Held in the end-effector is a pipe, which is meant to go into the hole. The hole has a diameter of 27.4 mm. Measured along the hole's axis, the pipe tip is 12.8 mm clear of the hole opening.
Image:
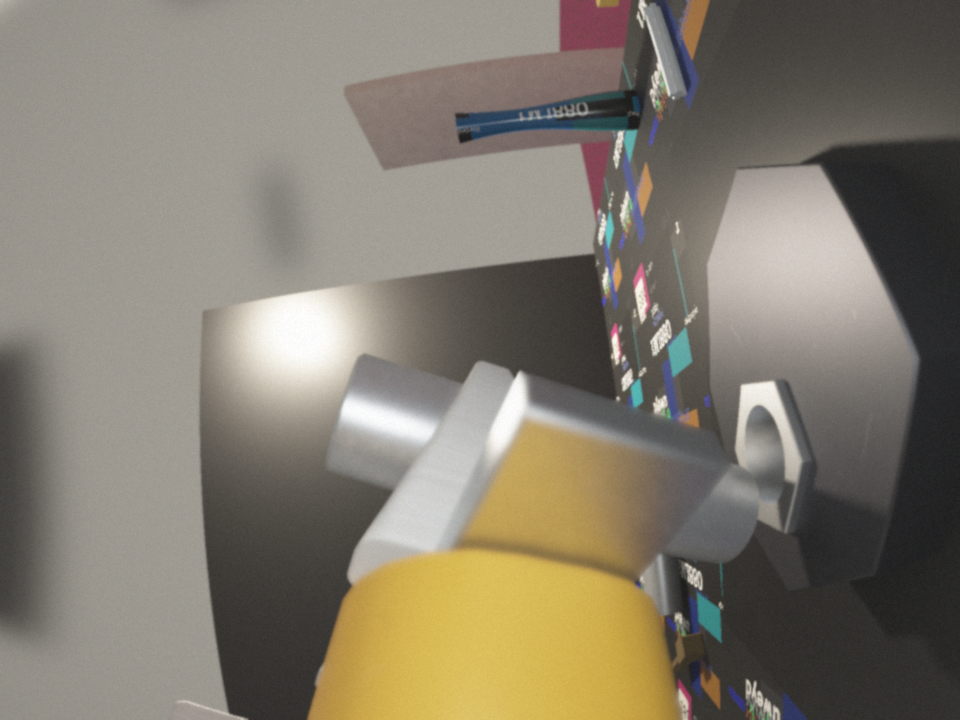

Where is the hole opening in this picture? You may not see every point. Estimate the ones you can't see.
[763, 455]
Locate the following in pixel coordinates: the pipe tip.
[725, 514]
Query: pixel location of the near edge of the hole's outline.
[783, 448]
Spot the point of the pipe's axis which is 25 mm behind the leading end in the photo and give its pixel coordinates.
[647, 496]
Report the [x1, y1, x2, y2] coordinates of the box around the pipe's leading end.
[695, 465, 759, 563]
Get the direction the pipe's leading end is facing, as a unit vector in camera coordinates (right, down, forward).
[0.94, 0.30, 0.16]
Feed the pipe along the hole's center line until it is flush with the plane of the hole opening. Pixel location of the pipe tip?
[768, 505]
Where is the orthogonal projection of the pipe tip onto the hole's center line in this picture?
[720, 462]
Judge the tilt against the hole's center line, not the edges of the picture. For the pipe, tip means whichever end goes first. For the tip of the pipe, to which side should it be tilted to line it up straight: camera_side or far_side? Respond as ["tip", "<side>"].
["tip", "camera_side"]
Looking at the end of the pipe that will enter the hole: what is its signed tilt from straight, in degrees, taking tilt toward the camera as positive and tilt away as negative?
-22°
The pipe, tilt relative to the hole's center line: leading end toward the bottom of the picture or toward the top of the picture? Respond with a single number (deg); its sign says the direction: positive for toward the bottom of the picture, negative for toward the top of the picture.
18
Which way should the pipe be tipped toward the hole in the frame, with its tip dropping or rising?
rising
